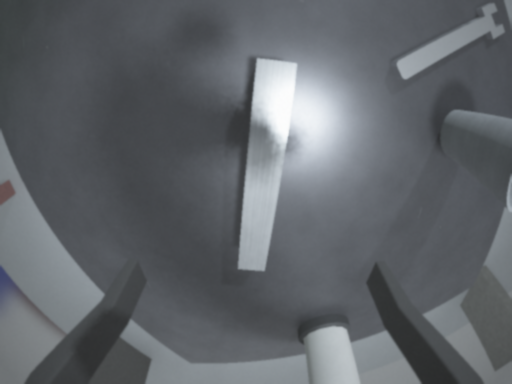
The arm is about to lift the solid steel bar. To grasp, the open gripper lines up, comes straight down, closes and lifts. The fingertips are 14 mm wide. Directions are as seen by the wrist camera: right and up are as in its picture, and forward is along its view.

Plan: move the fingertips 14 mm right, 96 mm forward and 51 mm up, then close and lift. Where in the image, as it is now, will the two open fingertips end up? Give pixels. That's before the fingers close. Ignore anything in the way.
[213, 171] and [331, 172]

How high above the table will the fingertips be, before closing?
13 mm

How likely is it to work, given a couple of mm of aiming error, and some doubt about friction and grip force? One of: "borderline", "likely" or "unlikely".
likely

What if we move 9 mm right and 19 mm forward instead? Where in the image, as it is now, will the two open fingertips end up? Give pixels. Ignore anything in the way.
[175, 260] and [368, 259]

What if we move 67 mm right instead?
[301, 277] and [463, 254]

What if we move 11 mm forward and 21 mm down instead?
[157, 302] and [355, 303]

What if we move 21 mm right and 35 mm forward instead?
[206, 253] and [373, 250]

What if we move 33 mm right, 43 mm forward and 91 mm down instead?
[233, 365] and [361, 355]

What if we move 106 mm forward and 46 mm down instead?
[202, 280] and [310, 281]

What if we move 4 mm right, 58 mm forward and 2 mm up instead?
[188, 240] and [334, 240]
